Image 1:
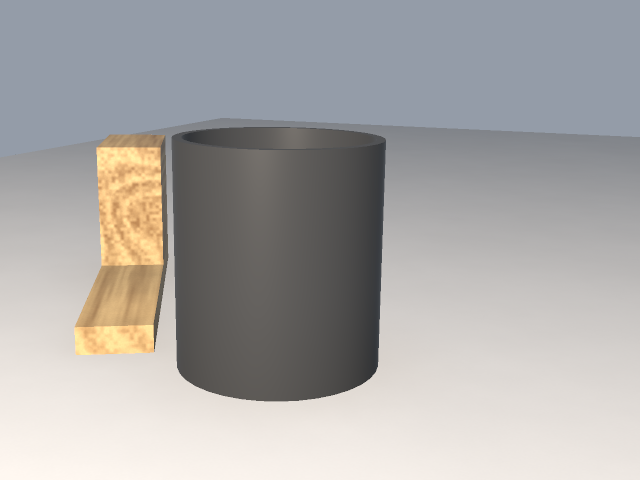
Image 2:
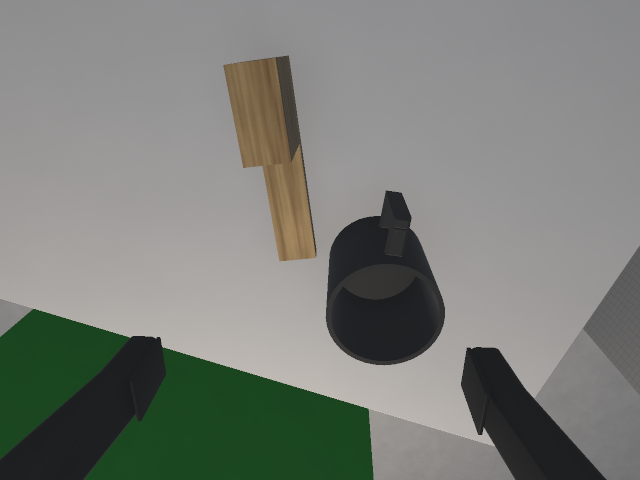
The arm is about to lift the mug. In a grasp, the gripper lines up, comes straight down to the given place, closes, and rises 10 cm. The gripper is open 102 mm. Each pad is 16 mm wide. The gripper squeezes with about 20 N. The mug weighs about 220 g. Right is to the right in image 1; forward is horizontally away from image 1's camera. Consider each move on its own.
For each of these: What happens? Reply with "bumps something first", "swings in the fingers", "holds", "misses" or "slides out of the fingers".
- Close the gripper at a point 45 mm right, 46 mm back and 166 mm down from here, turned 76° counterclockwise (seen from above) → bumps something first
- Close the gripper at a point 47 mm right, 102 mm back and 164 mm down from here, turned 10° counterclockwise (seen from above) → slides out of the fingers
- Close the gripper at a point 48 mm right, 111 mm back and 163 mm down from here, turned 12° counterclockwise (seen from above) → slides out of the fingers
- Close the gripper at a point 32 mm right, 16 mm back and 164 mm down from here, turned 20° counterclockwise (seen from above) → holds
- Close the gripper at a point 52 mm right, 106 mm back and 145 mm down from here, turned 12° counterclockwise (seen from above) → slides out of the fingers
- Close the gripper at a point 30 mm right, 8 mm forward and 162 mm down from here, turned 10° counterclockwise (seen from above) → misses
